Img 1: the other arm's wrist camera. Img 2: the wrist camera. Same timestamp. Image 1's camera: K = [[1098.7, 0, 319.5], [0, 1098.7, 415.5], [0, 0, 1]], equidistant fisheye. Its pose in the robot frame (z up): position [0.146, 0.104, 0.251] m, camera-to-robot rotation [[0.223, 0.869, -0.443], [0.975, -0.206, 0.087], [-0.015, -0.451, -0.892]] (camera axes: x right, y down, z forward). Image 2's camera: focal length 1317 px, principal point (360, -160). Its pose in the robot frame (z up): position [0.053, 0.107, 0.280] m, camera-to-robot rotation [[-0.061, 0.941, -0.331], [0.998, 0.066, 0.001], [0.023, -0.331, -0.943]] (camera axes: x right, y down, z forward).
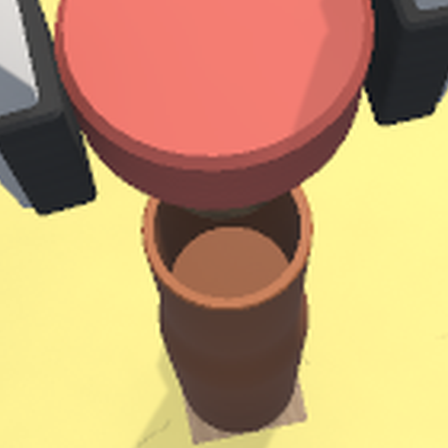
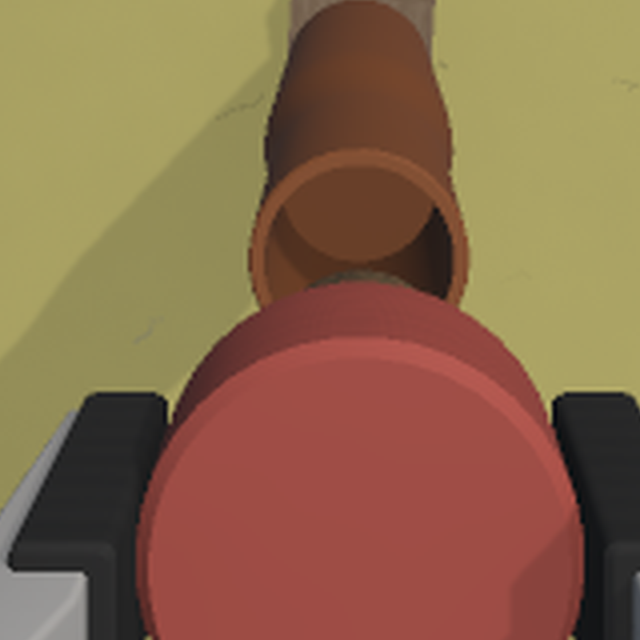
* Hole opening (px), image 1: (227, 226)
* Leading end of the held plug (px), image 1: (222, 154)
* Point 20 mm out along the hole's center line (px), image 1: (223, 179)
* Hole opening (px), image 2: (358, 260)
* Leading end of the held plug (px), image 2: (359, 360)
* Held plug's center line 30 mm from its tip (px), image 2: (359, 532)
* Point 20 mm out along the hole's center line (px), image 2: (359, 325)
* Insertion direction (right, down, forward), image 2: [0.00, 0.00, 1.00]
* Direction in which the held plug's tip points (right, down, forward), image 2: [0.00, 0.00, 1.00]
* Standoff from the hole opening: 28.7 mm
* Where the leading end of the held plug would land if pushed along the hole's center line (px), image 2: (359, 260)
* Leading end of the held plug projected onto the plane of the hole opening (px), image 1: (227, 226)
